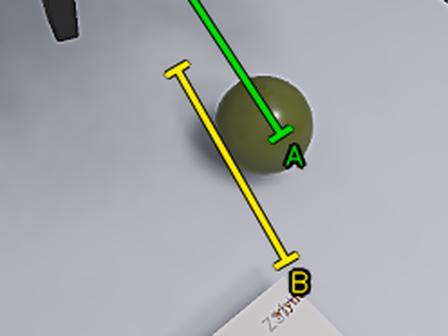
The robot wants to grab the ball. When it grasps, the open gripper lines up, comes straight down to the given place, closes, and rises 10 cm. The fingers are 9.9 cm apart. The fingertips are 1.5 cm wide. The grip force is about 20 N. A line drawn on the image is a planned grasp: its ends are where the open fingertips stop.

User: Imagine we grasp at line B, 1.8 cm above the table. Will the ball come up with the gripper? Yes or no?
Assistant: No
